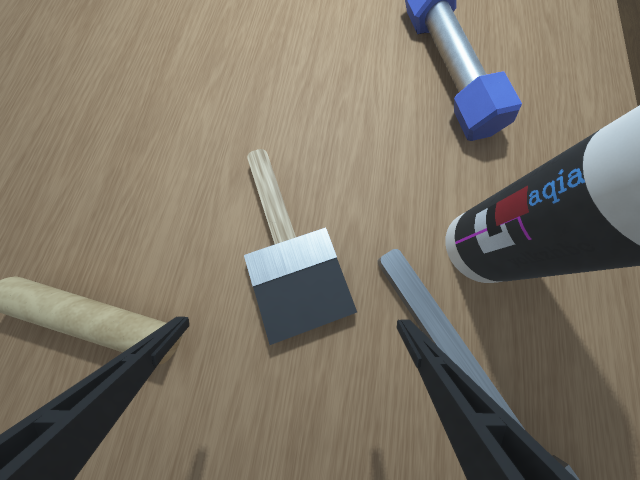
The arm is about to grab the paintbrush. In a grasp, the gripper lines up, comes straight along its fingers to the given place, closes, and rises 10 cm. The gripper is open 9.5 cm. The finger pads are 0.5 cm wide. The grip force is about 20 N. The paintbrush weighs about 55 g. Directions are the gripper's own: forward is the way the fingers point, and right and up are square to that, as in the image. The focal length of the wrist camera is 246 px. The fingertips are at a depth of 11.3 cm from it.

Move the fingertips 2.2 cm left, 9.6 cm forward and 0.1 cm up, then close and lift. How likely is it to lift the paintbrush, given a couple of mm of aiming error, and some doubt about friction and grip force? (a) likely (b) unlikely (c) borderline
c

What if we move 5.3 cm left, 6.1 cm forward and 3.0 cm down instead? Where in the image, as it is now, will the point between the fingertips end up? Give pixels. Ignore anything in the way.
(228, 308)

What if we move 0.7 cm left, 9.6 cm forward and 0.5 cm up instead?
(295, 249)

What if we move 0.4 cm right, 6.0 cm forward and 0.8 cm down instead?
(307, 282)

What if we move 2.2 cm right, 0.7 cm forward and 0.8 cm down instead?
(339, 327)
